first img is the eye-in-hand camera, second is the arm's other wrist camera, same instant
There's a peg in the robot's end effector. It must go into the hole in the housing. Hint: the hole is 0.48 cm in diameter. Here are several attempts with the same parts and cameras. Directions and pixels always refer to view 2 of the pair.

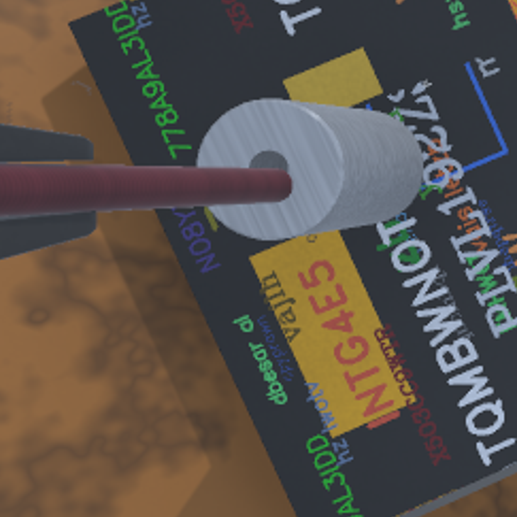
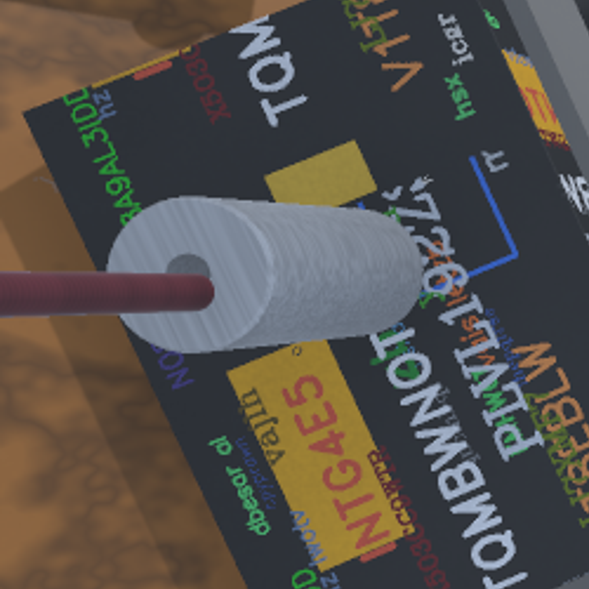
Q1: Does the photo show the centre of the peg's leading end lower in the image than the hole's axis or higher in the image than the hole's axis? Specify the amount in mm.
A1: 2.0 mm lower
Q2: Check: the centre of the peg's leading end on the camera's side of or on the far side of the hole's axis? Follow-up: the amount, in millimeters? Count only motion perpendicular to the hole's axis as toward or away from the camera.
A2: 0.8 mm to the camera's side
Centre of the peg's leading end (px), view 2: (194, 292)
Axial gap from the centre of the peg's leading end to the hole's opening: 0.2 mm

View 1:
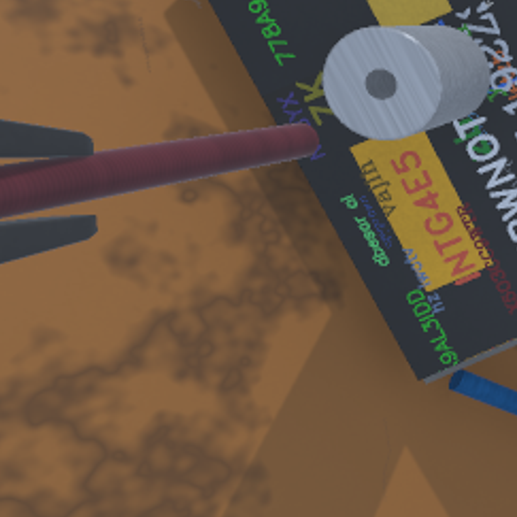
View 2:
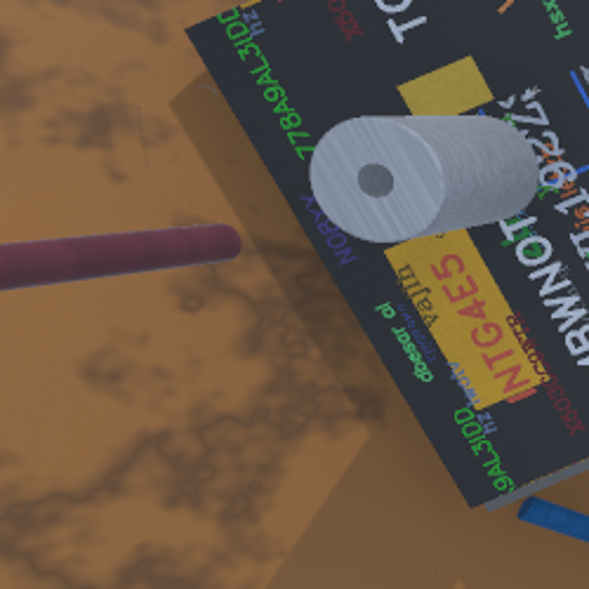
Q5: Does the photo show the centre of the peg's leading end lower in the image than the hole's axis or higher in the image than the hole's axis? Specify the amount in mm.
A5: 5.0 mm lower
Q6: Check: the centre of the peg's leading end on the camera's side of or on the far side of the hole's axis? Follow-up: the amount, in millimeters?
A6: 1.0 mm to the camera's side
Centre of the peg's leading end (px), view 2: (223, 242)
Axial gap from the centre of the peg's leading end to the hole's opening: 28.0 mm
